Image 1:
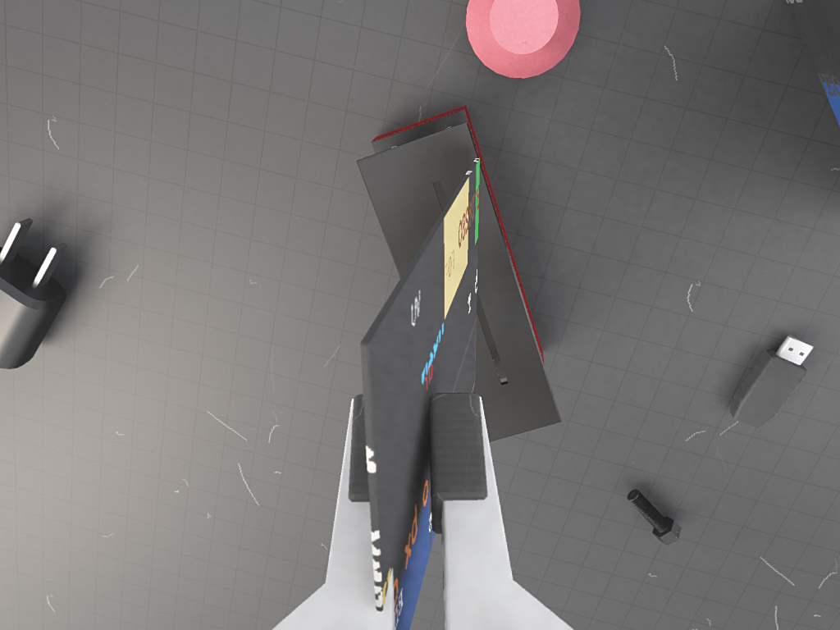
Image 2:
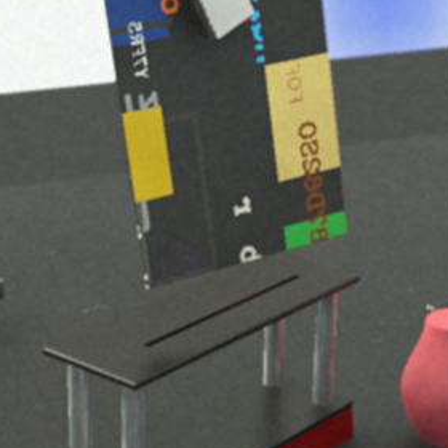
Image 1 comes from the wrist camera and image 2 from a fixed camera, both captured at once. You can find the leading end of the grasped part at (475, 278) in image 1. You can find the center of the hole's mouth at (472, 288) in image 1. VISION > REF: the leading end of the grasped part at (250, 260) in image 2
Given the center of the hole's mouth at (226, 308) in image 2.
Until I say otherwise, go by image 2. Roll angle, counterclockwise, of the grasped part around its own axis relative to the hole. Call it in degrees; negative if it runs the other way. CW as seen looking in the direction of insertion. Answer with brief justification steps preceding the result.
Across its tip, its midline runs from (153, 287) to (341, 234)
Matched to the hole, that would run from (176, 292) to (317, 230)
So it's rolled about 19° clockwise
Final answer: -19
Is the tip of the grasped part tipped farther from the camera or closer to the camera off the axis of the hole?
Closer
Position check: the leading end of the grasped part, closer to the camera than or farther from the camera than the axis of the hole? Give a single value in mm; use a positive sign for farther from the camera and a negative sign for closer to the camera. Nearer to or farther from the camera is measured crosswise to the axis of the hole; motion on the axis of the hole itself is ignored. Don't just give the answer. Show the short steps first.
Image 2: tip at (250, 260), hole at (226, 308)
Image 1: tip at (475, 278), hole at (472, 288)
Let g be the gap along the axis, d the offset away from image 2's camera, and s the offset to the right in image 2
s ≈ 5.3 mm
In image 2 it looks 11.4 mm out along the axis: 0.92 g + 0.4 d = 11.4
In image 1 it looks 0.9 mm across the axis (right is positive): -0.77 d + 0.63 s = 0.9
Solving: g = 11.0 mm, d = 3.2 mm
Final answer: 3.2
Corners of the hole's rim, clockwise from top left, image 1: (433, 185), (440, 182), (507, 381), (500, 383)
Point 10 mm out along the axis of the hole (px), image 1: (474, 302)
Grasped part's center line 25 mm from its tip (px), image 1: (458, 325)
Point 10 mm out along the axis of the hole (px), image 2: (227, 268)
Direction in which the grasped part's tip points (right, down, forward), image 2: [0.10, 0.94, 0.34]
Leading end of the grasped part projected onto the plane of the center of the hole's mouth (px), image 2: (249, 304)
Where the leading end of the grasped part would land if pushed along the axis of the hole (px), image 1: (473, 264)
